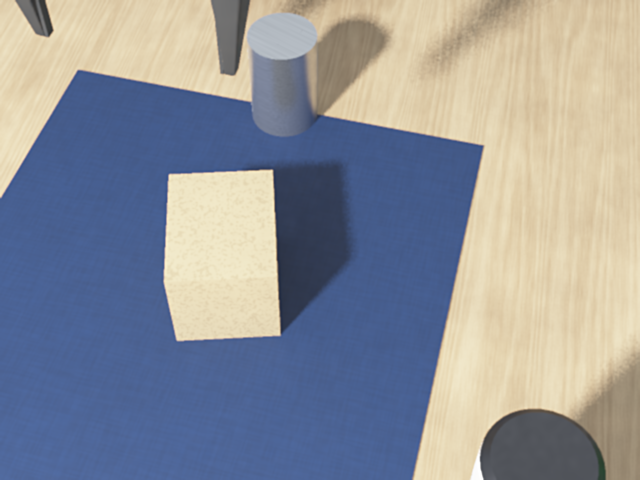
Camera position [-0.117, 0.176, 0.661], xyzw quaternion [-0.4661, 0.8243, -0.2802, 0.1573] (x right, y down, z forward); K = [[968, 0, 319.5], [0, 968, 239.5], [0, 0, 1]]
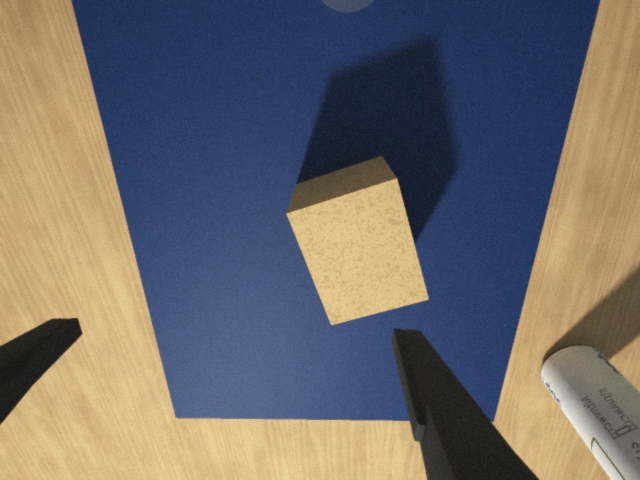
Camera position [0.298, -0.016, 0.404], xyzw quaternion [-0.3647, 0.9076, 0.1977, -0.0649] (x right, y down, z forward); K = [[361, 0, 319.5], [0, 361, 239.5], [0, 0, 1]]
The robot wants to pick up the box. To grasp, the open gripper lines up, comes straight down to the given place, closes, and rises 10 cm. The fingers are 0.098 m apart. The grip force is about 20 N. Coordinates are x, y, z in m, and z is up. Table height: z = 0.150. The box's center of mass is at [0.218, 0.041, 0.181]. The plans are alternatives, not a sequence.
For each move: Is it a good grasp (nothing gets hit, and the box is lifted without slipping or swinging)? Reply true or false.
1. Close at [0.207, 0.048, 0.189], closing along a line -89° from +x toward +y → true
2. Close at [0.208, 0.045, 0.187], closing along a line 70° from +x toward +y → true
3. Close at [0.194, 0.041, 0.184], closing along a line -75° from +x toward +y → false
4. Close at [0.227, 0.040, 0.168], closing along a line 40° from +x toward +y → true
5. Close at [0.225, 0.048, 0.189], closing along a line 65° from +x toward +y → true
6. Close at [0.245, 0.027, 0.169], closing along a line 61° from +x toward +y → true
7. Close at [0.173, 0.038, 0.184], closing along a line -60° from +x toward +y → false
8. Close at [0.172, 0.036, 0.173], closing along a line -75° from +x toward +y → false
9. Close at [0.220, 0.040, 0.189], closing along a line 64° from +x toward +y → true
